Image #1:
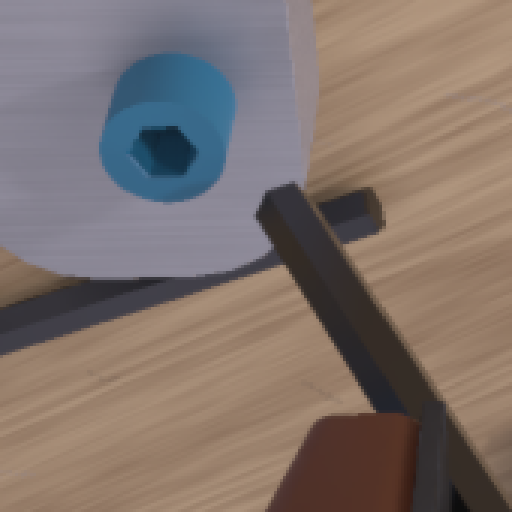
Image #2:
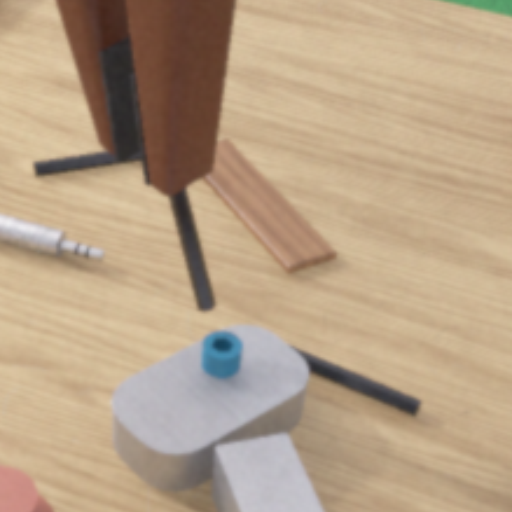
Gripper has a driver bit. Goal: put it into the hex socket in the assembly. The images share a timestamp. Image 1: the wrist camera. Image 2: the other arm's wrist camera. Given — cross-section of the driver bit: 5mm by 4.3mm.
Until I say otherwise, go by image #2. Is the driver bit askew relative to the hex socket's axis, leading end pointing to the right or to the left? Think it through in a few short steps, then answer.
Leading end at (207, 308)
20 mm back along its center line: (188, 234)
If it were straight, that would be at (211, 246)
The difference has a component of 24.7 px to the left
At about 4.05 px/mm, that's 24.7 / 4.05 = 6.1 mm
Its tail end leans asin(6.1 / 20) = 18° that way, so its leading end points to the right
So: right

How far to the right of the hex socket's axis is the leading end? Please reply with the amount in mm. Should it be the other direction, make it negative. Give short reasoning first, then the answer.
Leading end at (207, 308), hex socket at (222, 344)
Gap along the axis ≈ 3.4 mm
Pushed straight in, it lands at (206, 318)
Its miss has a component of 17.5 px to the left
Scale that way ≈ 3.87 px/mm
Offset = 17.5 / 3.87 = 4.5 mm
So: -4.5

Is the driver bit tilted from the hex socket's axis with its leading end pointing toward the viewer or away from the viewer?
toward

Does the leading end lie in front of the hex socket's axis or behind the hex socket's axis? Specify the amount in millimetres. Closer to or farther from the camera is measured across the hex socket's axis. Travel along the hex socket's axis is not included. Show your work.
Image #2: leading end at (207, 308), hex socket at (222, 344)
Image #1: leading end at (281, 204), hex socket at (162, 152)
Let g be the gap along the axis, d the offset away from image #2's camera, and s the offset to the right in image #2
s ≈ -4.5 mm
In image #2 it looks 8.8 mm out along the axis: 0.74 g + 0.68 d + 0.01 s = 8.8
In image #1 it looks 10.4 mm across the axis (right is positive): 0.91 d - 0.42 s = 10.4
Solving: g = 3.4 mm, d = 9.4 mm
So: behind, 9.4 mm

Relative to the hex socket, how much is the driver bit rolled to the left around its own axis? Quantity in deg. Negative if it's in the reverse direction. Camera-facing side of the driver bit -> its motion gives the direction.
0

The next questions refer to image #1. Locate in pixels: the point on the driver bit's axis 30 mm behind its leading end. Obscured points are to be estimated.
(430, 436)

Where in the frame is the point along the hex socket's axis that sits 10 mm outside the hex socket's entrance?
(143, 230)

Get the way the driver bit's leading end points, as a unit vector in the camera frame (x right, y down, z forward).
[-0.46, -0.41, 0.79]

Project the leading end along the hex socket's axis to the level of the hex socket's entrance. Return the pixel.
(285, 178)

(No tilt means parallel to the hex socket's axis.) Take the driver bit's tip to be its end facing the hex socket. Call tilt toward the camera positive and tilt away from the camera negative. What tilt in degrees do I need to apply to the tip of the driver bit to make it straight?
+7°
